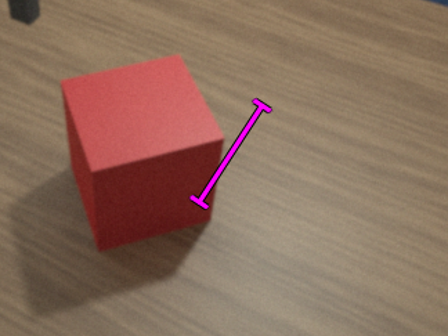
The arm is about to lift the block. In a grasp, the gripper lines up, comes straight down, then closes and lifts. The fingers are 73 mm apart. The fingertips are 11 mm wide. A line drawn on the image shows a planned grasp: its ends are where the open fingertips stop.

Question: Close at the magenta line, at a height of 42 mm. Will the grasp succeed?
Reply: No
